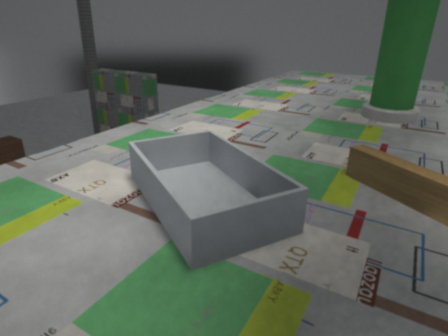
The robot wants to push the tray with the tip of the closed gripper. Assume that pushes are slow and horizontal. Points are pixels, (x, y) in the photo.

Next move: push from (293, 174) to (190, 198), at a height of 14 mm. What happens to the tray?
It slides, and turns clockwise by about 30° (seen from above).
